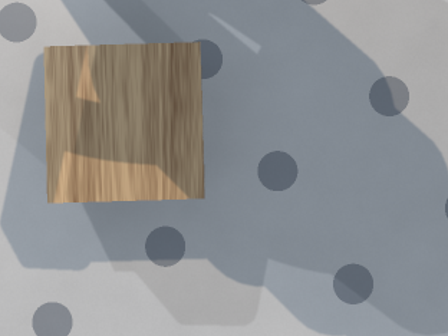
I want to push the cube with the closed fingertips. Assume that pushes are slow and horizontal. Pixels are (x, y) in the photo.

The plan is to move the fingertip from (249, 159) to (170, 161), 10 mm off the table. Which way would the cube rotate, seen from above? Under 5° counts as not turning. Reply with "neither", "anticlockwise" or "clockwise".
clockwise
